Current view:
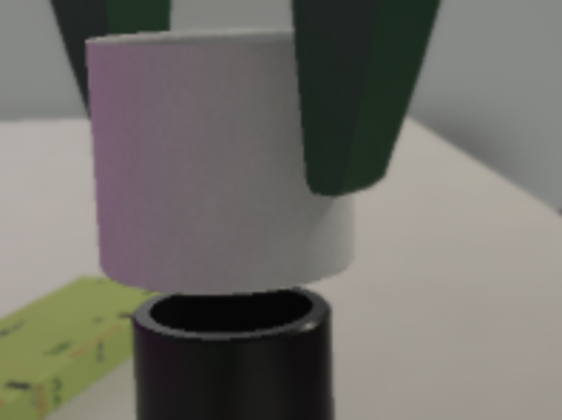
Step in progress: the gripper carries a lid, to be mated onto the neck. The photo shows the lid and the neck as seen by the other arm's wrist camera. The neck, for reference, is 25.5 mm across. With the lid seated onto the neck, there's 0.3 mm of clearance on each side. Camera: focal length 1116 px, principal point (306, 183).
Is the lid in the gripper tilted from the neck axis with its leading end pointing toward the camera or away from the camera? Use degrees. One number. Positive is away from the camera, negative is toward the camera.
0
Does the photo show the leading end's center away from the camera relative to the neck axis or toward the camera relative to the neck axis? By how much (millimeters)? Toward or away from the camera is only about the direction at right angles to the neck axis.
toward, 6.4 mm
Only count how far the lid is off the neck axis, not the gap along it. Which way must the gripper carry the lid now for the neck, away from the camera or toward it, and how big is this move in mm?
Away from the camera, 6.4 mm.
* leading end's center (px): (228, 259)
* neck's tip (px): (231, 307)
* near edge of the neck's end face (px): (232, 338)
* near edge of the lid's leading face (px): (230, 295)
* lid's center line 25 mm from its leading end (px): (220, 50)
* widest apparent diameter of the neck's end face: 192 px
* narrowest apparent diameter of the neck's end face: 57 px
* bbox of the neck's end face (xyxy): [135, 281, 327, 338]
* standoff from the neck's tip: 8.0 mm
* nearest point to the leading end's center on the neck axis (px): (229, 246)
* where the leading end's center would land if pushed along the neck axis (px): (231, 323)
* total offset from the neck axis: 6.4 mm
